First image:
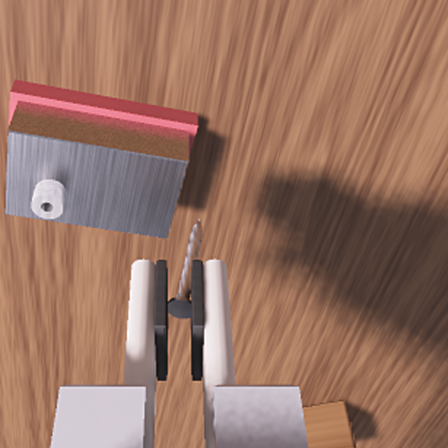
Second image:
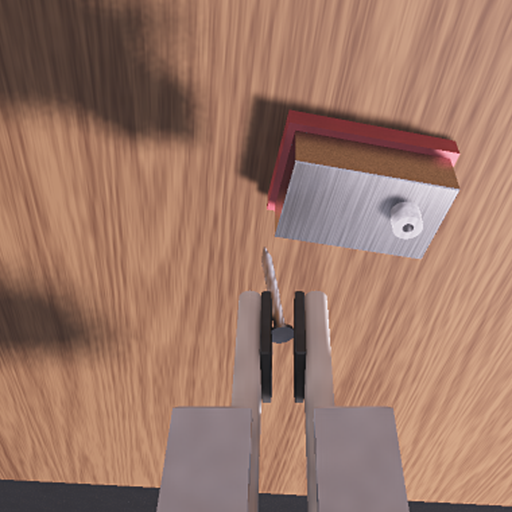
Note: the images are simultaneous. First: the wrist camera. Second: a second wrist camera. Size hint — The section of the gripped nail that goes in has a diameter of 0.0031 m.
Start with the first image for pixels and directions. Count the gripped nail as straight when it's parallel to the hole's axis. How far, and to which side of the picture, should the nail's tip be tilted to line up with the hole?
9.1° to the left
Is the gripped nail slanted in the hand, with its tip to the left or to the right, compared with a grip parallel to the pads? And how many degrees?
right, 9.2°
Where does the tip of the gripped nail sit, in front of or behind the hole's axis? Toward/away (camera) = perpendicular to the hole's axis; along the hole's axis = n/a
in front
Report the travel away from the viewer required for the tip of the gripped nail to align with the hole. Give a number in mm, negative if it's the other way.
7.0
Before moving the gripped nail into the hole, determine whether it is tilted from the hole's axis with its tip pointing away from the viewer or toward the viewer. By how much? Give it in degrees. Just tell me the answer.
toward, 1.3°
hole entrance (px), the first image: [47, 207]
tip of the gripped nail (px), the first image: [199, 219]
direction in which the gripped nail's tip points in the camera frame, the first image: [0.16, -0.66, 0.73]
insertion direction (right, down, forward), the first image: [0.00, -0.67, 0.74]
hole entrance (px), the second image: [408, 228]
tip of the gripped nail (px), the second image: [264, 247]
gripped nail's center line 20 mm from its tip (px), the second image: [274, 299]
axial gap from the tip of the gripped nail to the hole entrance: 6.7 mm
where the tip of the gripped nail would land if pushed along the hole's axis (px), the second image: [264, 231]
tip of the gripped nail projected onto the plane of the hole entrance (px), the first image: [198, 203]
